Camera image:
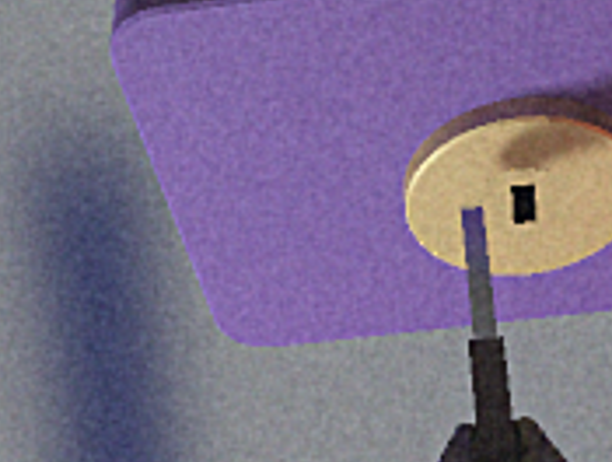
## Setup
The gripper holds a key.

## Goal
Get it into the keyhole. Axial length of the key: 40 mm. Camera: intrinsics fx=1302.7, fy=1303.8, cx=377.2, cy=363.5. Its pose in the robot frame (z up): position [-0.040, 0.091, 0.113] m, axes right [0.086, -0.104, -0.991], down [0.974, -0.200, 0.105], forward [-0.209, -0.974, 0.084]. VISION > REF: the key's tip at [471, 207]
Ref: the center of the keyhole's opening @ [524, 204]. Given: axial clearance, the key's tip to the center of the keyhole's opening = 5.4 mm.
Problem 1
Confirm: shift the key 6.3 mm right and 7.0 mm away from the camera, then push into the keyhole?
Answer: Yes. It's already straight, so go ahead.
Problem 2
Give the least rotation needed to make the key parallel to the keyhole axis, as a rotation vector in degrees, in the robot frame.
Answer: [0, 0, 0]
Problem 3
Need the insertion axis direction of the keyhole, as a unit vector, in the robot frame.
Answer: [-0.93, -0.38, 0.00]
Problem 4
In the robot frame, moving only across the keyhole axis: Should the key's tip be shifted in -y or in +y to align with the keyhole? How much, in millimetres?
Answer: -y, 6.4 mm
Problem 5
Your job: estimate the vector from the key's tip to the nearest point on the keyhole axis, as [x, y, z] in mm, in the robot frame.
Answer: [2.6, -6.4, -6.4]
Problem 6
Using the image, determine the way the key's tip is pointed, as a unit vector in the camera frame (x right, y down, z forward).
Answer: [-0.04, -0.83, 0.56]
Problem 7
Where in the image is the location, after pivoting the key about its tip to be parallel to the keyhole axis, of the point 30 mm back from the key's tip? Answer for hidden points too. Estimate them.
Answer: [494, 426]
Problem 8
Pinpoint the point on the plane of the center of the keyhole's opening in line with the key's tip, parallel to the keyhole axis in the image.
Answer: [468, 172]
